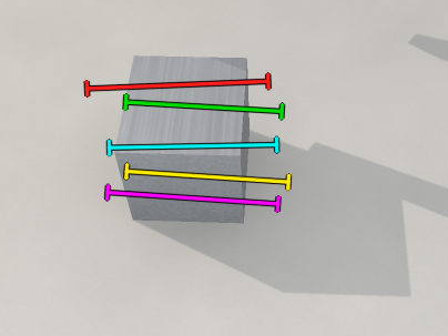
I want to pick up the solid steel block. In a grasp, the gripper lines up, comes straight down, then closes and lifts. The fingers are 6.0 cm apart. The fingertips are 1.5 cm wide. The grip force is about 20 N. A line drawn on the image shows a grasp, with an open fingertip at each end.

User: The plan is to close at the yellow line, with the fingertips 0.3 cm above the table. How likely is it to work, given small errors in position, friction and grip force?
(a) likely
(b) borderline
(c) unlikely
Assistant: a
